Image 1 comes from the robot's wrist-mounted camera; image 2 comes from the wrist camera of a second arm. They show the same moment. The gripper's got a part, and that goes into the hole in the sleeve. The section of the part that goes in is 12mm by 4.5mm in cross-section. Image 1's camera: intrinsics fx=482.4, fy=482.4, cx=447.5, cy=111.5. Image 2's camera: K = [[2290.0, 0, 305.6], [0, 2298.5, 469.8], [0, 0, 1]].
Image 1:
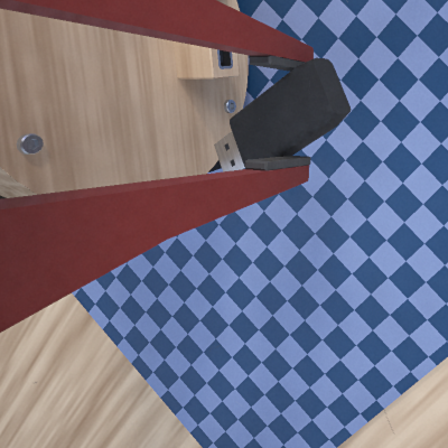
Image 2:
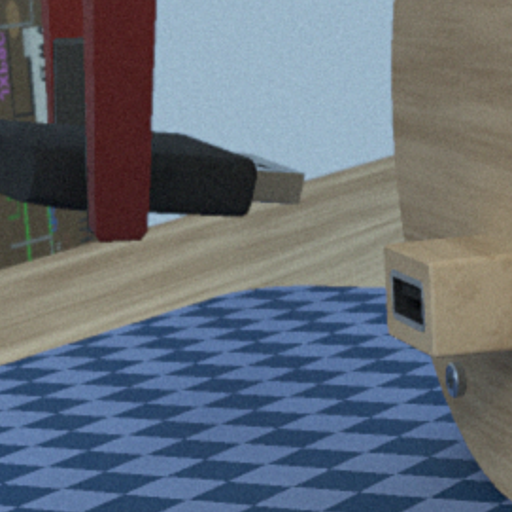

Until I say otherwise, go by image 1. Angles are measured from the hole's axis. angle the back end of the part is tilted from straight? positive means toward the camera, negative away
+14°

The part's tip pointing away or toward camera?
away

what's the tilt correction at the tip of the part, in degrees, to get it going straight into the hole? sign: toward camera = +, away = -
+14°

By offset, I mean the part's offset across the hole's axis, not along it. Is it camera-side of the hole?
Yes.

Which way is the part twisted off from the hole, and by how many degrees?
Clockwise, 10°

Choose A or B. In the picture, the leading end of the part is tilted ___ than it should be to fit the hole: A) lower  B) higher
A

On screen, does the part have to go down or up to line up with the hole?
Up

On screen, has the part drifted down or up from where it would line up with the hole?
Down
